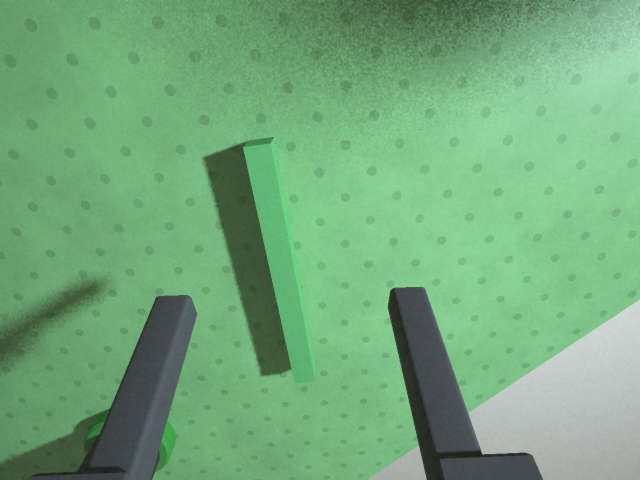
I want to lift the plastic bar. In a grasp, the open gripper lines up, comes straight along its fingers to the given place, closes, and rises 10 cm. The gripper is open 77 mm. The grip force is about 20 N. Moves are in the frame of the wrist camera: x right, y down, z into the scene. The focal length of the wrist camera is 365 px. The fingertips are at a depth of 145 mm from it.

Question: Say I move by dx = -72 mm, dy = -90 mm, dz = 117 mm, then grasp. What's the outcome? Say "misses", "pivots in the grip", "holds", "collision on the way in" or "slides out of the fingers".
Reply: collision on the way in

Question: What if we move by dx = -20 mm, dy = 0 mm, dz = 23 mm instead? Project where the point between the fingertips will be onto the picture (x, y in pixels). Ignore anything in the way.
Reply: (253, 293)

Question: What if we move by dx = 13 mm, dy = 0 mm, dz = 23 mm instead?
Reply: (323, 293)
